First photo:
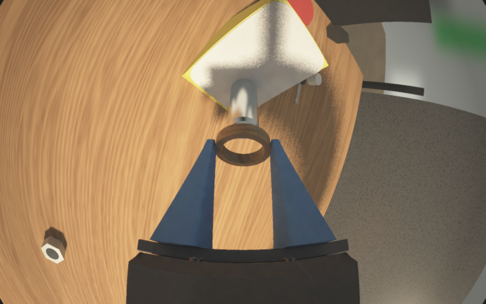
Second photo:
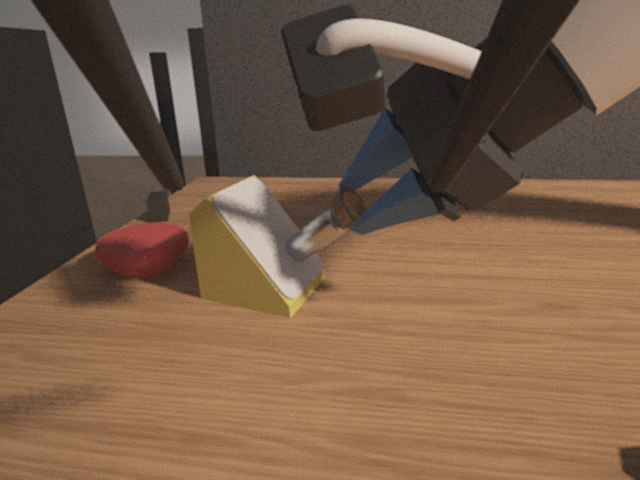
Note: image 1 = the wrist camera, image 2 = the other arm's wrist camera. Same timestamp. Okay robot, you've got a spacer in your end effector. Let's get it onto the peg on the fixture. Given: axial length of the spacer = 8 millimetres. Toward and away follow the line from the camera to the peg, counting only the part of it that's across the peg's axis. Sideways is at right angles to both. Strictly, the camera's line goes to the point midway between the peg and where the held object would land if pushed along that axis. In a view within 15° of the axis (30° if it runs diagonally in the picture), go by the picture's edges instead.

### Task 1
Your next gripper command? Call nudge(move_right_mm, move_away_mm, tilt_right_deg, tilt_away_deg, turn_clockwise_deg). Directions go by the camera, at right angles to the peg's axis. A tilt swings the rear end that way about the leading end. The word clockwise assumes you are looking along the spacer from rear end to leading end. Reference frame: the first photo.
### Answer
nudge(-0.3, -0.2, 1, 0, 0)
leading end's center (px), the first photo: (243, 141)
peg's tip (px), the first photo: (243, 130)
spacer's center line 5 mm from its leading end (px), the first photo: (242, 148)
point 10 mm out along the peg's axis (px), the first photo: (242, 142)
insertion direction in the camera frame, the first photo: [0.02, -0.82, 0.57]
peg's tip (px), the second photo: (338, 219)
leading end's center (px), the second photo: (347, 212)
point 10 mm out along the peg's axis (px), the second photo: (348, 212)
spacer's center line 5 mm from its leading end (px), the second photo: (352, 208)
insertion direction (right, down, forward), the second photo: [-0.68, 0.48, 0.54]
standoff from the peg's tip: 9.5 mm
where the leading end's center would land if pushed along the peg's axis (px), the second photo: (338, 219)
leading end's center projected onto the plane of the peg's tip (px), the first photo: (243, 130)
